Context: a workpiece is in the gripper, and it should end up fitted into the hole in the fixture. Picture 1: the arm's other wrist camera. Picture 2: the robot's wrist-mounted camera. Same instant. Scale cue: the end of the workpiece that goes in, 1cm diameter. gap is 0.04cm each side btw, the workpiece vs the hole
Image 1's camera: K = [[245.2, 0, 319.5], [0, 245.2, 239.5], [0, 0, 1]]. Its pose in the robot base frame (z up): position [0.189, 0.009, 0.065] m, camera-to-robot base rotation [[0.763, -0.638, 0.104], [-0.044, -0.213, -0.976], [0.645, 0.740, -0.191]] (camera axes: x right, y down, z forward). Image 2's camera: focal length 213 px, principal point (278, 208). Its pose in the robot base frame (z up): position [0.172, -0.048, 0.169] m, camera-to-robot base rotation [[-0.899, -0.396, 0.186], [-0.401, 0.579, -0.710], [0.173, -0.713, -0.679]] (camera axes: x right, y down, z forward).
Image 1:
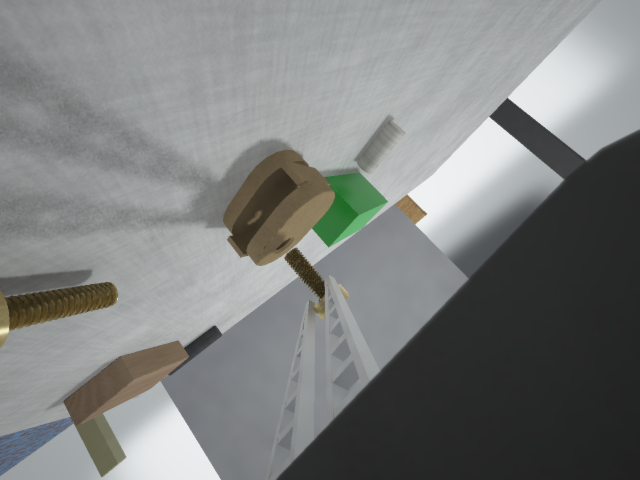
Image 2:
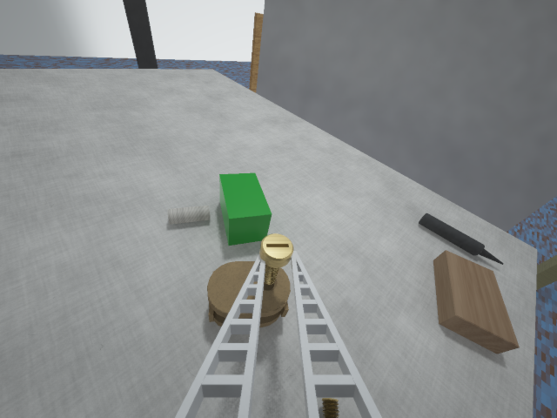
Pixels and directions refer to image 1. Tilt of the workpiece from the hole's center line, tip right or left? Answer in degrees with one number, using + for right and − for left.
0
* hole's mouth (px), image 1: (284, 245)
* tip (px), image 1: (290, 252)
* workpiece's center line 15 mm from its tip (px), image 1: (308, 274)
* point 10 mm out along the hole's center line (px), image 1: (296, 259)
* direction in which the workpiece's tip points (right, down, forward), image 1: [-0.65, -0.74, 0.19]
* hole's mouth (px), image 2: (267, 282)
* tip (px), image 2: (268, 278)
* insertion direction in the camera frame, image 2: [-0.17, 0.71, 0.68]
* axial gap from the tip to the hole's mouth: 5 mm
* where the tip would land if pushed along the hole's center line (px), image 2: (267, 282)
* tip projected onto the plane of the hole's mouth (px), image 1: (284, 245)
